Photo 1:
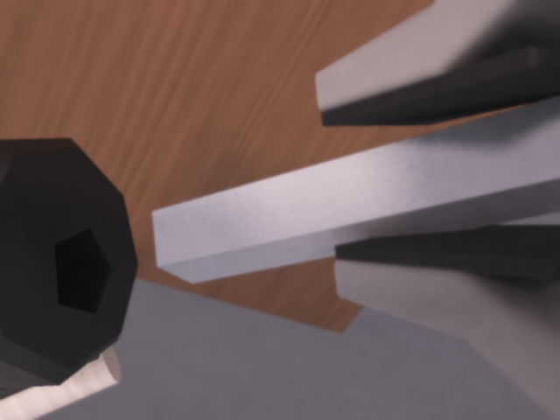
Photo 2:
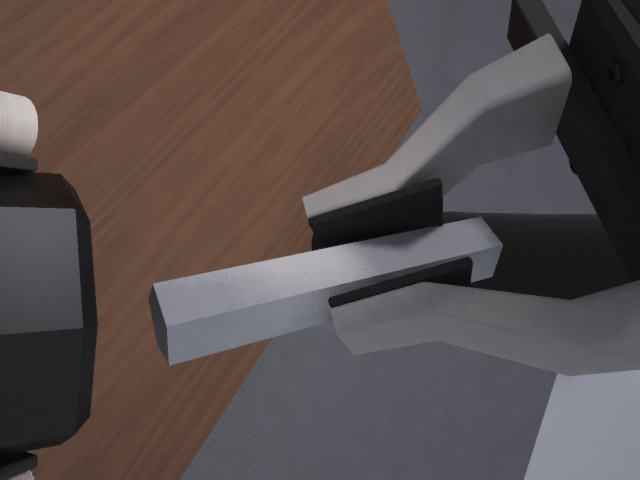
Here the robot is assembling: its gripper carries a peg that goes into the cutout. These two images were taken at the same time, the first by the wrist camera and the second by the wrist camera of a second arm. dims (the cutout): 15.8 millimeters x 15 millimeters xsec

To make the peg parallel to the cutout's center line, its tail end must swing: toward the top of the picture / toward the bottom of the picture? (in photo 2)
down

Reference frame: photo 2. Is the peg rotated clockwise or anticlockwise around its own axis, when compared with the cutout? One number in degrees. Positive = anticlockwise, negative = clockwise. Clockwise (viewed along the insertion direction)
-5

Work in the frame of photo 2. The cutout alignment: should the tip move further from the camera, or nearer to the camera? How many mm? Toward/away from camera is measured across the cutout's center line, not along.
nearer, 7.5 mm

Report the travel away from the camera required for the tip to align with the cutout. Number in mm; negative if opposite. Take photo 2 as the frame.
-7.5

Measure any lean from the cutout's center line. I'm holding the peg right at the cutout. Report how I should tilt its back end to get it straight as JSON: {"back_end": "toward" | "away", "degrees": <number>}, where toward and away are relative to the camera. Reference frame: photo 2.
{"back_end": "away", "degrees": 7}

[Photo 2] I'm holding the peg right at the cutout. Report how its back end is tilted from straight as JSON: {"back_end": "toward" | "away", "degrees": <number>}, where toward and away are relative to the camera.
{"back_end": "toward", "degrees": 7}
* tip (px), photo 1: (179, 241)
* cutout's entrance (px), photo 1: (83, 271)
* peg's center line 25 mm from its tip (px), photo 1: (303, 211)
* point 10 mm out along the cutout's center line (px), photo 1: (133, 265)
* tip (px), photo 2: (158, 324)
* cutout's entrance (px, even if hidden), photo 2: (75, 332)
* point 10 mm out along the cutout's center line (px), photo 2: (138, 326)
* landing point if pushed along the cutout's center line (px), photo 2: (68, 331)
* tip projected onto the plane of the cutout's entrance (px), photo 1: (105, 250)
